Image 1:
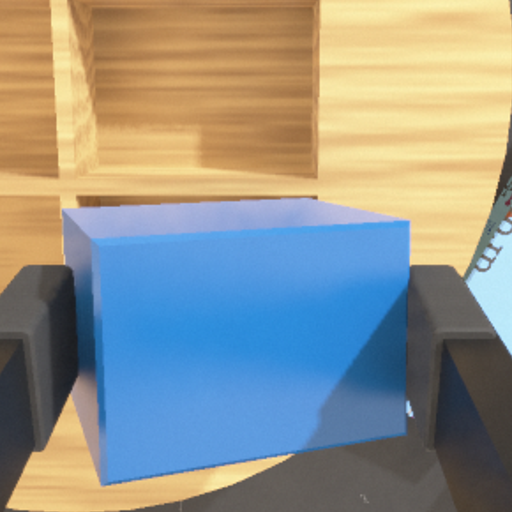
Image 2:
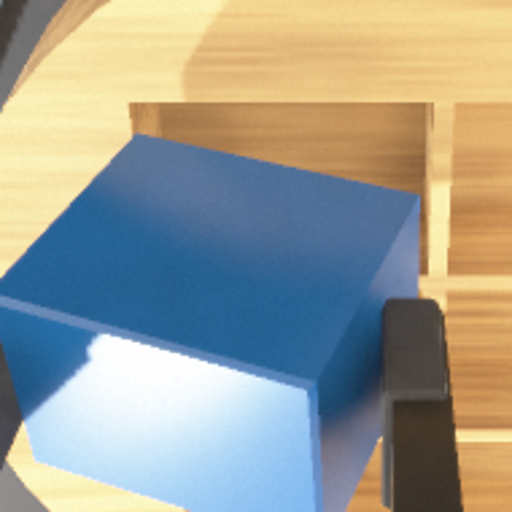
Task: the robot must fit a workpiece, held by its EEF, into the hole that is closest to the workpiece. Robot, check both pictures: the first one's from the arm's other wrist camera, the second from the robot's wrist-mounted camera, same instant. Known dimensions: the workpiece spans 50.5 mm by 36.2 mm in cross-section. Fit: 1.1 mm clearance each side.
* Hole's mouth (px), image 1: (198, 280)
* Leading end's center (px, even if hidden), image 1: (192, 290)
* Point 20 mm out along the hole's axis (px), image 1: (189, 305)
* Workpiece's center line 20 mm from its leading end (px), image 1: (220, 312)
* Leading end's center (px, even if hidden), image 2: (281, 244)
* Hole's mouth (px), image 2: (285, 193)
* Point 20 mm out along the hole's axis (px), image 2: (277, 262)
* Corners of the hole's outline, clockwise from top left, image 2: (127, 101), (434, 101), (428, 275), (151, 275)
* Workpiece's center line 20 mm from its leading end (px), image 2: (230, 320)
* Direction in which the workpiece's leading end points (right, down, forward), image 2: [0.35, -0.56, 0.75]
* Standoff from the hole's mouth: 13.3 mm
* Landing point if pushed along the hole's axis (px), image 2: (286, 199)
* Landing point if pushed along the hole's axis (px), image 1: (197, 274)
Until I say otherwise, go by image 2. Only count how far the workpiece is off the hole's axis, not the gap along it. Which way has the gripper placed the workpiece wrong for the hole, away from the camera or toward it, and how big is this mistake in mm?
Away from the camera, 1.3 mm.
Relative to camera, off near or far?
Far
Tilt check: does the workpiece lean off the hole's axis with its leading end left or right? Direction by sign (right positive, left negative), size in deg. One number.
20
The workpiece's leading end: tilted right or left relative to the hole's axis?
Right
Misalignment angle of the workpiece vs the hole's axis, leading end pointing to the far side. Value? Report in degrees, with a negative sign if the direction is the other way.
-6
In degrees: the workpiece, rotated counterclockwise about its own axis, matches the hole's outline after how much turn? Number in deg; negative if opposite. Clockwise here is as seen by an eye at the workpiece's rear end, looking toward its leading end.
0
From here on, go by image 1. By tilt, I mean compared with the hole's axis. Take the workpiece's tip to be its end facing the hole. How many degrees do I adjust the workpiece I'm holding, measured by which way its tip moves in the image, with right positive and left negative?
18°
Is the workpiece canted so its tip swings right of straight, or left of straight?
Left
